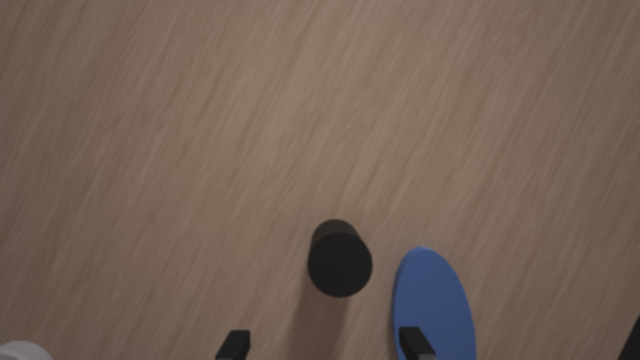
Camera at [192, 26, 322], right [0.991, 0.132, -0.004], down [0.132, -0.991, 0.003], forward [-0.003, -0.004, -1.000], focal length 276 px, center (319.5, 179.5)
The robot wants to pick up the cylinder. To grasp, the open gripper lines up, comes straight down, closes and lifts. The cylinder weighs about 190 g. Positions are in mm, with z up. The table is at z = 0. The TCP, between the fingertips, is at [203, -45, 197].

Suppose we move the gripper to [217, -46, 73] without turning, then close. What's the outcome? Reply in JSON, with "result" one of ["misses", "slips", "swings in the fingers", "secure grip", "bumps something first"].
{"result": "secure grip"}
